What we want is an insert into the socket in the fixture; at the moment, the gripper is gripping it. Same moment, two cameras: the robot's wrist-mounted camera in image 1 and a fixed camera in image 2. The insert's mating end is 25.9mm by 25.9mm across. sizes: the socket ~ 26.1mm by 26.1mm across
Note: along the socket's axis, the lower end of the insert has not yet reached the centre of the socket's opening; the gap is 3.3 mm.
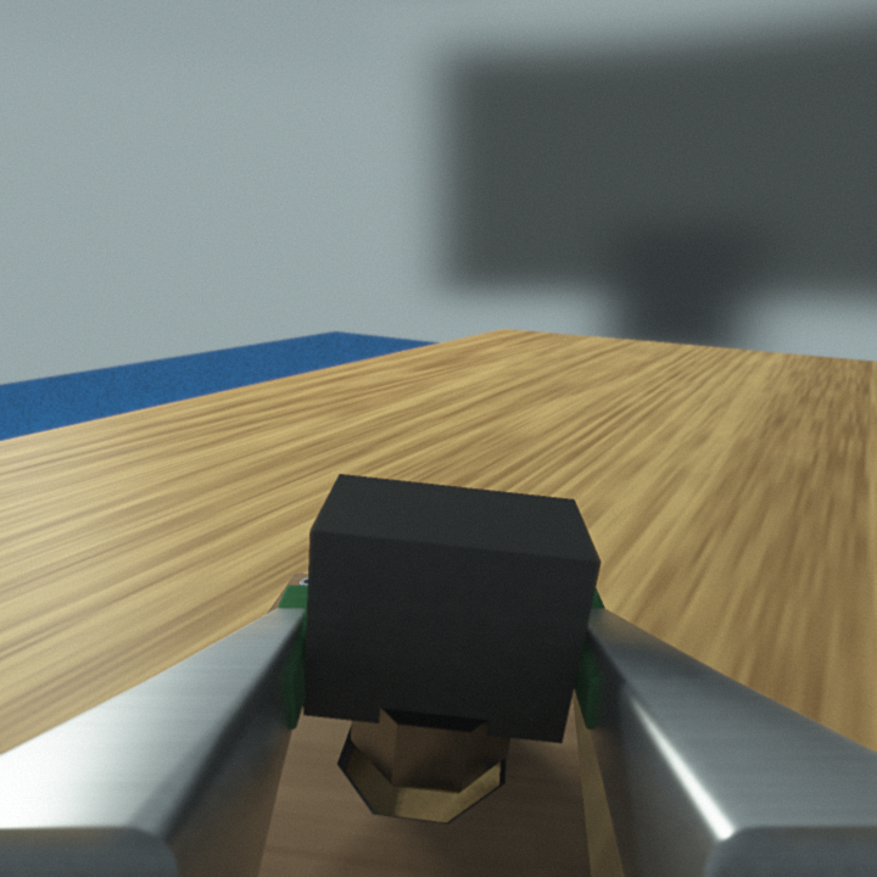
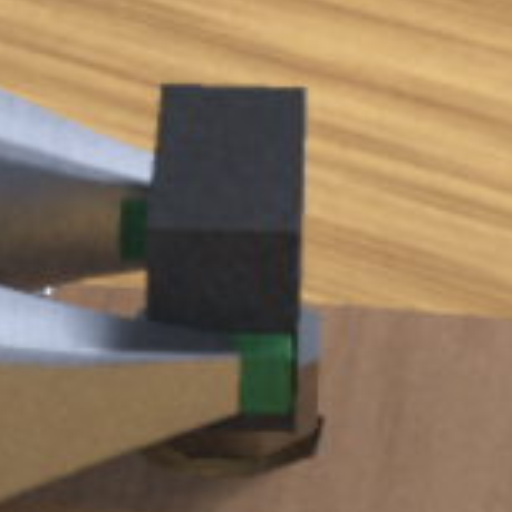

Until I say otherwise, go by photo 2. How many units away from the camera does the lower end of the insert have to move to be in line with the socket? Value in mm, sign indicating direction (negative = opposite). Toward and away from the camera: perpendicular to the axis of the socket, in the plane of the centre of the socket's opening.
+1
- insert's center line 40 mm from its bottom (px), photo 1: (455,520)
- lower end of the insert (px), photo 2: (226,410)
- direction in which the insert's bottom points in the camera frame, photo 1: [-0.10, 0.94, 0.32]
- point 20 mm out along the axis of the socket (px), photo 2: (225,301)
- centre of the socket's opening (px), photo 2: (221,428)
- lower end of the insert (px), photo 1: (430,727)
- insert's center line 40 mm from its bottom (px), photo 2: (228,163)
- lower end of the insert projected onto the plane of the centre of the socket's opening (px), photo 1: (430,742)

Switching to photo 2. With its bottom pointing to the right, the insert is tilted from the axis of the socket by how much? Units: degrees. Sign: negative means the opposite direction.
+1

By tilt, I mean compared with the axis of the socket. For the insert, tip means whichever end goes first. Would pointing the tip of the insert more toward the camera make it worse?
No
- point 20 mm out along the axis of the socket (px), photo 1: (424,648)
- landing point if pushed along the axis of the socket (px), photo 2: (225,431)
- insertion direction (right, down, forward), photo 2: [-0.03, 0.88, 0.48]
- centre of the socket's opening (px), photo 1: (425,745)
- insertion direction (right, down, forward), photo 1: [0.00, 0.95, 0.31]

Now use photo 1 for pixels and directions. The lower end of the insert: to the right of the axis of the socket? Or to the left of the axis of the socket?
right

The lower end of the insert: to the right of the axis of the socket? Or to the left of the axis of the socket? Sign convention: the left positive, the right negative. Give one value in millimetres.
-1
